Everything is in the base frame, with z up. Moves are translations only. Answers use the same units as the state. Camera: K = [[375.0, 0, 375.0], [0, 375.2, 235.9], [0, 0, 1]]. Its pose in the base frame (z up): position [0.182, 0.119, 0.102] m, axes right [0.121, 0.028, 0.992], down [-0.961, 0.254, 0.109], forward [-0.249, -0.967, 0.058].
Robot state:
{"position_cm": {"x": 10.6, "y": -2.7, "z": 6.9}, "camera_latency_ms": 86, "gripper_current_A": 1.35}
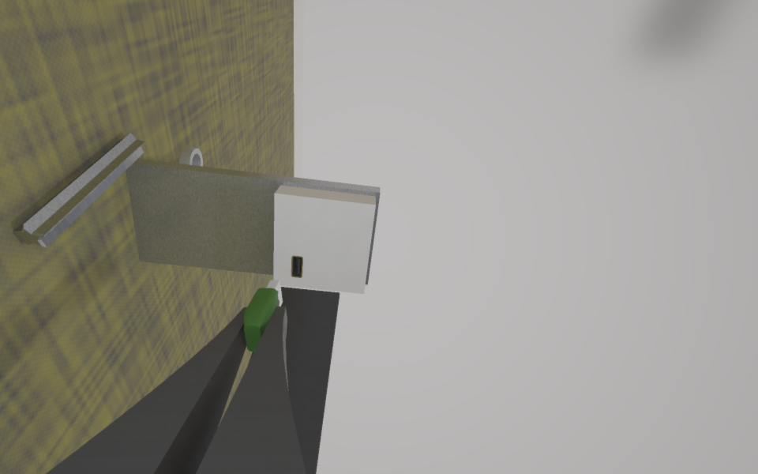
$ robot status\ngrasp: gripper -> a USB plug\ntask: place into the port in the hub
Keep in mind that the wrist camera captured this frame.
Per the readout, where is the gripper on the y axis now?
-2.7 cm
